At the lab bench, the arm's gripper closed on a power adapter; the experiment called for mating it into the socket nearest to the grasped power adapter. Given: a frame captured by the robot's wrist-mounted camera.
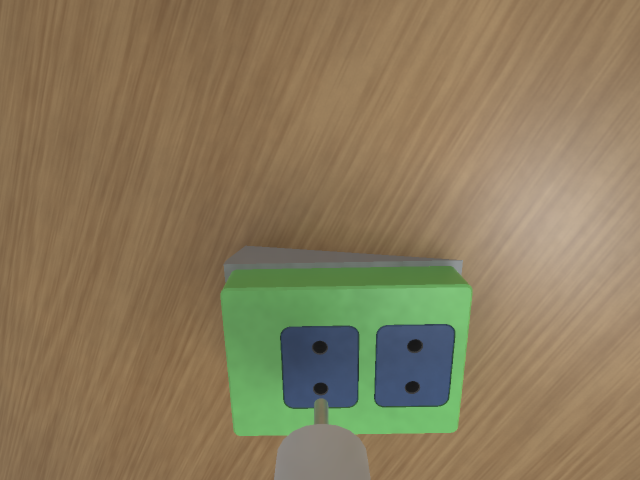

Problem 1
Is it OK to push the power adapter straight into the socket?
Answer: Yes. It's lined up and straight, so guide it straight in.
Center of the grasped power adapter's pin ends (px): [321, 427]
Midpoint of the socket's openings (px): [320, 368]
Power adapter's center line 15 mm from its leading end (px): [322, 467]
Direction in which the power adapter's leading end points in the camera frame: [0.00, -0.29, 0.96]
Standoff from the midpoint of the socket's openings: 30.8 mm
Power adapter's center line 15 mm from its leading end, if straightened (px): [322, 467]
